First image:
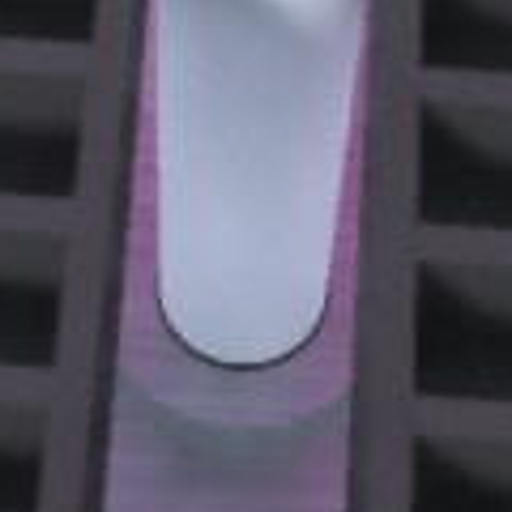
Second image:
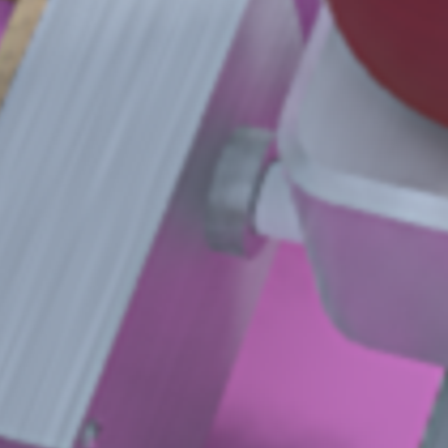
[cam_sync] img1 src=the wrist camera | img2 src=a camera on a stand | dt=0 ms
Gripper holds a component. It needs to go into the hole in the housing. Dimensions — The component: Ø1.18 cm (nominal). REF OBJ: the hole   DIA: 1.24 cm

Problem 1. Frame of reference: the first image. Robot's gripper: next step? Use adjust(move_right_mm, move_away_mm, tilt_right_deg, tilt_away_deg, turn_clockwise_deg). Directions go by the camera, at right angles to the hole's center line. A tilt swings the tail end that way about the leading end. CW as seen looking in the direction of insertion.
adjust(0.0, -0.2, 0, 0, 0)
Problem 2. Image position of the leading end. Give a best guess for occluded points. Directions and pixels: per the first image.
(243, 284)
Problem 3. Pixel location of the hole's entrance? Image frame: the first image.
(242, 287)
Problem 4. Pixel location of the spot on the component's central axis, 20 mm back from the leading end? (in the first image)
(250, 164)
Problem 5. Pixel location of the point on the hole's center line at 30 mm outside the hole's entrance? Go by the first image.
(255, 99)
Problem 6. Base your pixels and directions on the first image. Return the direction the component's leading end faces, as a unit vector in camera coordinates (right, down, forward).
[-0.02, 0.52, 0.85]
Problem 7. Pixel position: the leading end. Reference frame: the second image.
(267, 197)
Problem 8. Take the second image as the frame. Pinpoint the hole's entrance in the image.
(266, 196)
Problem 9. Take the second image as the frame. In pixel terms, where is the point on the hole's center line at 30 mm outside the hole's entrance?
(441, 239)
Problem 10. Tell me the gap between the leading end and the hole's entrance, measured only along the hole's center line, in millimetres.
0.2 mm
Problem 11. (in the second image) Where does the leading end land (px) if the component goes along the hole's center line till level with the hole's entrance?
(266, 196)
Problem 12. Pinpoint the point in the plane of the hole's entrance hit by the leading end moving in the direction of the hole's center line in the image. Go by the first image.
(242, 285)
